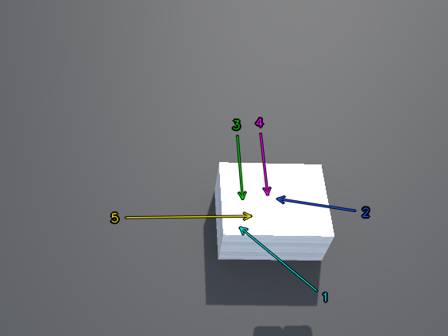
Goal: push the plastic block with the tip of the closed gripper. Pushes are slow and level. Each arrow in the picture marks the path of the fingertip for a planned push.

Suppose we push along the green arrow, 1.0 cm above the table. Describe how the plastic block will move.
It slides, and turns counterclockwise by about 10° (seen from above).
